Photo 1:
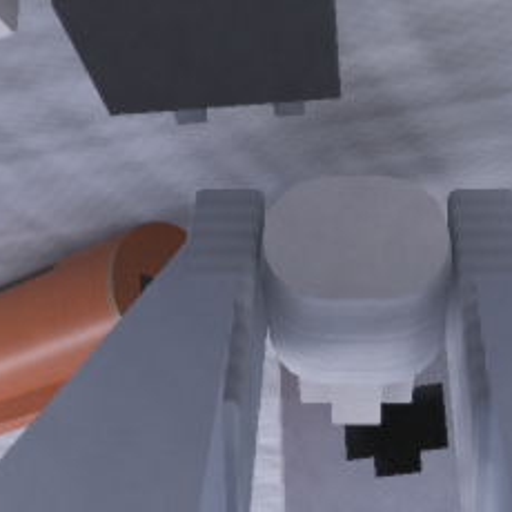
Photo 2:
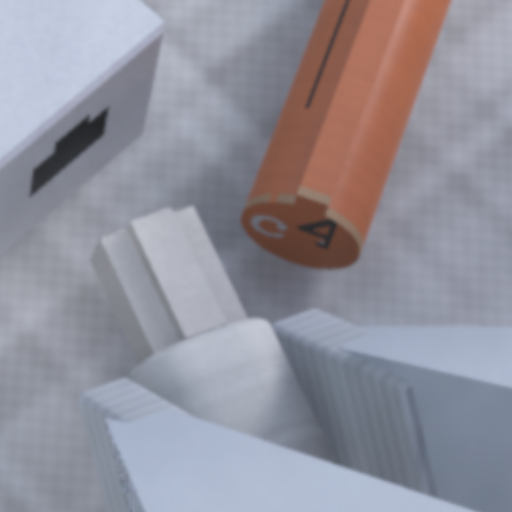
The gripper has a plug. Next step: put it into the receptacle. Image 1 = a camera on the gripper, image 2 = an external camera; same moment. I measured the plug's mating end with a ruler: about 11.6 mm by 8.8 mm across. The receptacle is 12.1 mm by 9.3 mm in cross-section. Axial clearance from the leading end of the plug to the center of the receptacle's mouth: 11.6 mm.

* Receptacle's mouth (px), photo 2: (69, 152)

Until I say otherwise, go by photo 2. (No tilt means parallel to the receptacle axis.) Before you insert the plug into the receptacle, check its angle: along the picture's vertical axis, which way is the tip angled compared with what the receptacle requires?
Up

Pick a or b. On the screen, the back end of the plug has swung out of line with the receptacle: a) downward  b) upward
a
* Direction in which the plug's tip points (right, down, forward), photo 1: [0.00, 0.55, 0.83]
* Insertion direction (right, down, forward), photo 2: [-0.67, -0.65, 0.36]

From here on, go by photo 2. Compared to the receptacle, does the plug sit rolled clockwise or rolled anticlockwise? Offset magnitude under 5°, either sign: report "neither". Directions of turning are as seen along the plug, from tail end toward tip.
neither

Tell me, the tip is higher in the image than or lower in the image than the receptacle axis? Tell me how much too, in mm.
Lower, 1 mm

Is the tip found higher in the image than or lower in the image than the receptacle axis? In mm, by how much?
Lower, 1 mm
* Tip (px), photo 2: (140, 231)

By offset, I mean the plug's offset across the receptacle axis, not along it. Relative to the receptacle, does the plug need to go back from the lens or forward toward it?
Forward toward the lens, 3 mm.
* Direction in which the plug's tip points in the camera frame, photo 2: [-0.37, -0.86, 0.34]
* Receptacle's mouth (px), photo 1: (394, 421)
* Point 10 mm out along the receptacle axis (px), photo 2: (132, 209)
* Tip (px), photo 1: (356, 372)
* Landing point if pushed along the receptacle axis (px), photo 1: (391, 390)
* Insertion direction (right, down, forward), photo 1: [0.35, 0.42, 0.84]
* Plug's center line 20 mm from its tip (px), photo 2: (215, 388)
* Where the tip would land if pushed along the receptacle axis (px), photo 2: (67, 165)

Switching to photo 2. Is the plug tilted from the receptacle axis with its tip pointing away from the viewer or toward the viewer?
Away
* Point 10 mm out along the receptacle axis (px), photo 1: (364, 407)
